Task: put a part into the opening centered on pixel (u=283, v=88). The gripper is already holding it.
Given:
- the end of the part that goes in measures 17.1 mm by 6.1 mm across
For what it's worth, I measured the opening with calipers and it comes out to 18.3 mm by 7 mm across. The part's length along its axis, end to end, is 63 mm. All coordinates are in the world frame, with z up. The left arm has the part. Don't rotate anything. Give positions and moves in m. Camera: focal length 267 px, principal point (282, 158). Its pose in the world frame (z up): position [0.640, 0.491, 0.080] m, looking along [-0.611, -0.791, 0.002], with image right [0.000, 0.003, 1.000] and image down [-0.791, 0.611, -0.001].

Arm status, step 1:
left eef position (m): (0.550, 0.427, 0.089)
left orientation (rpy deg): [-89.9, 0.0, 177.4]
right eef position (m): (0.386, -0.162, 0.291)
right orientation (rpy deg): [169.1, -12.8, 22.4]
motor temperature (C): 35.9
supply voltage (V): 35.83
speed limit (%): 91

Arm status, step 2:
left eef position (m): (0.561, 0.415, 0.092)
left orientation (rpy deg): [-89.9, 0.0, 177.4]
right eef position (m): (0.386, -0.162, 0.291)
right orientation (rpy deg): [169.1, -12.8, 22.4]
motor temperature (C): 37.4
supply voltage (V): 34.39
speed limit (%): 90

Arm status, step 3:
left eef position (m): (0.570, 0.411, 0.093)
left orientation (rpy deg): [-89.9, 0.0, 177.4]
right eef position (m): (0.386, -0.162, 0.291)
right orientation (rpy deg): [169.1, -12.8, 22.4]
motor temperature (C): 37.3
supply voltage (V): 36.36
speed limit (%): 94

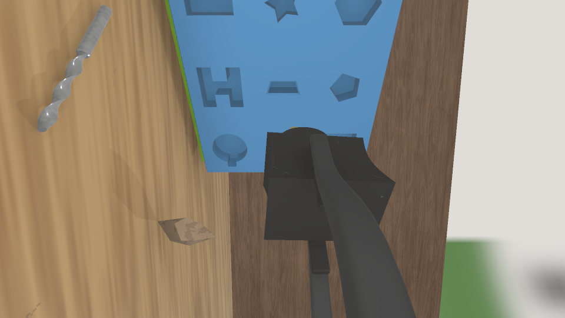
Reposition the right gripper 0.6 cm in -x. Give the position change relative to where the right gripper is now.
(-0.006, 0.000, 0.000)

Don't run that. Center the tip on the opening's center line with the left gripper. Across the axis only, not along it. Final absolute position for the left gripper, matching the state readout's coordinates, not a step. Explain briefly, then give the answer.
Now at (0.570, 0.411, 0.093)
Move by (0.012, 0.000, -0.010)
x: 0.570 + 0.012 = 0.582
y: 0.411 + 0.000 = 0.411
z: 0.093 - 0.010 = 0.083
Final answer: (0.582, 0.411, 0.083)
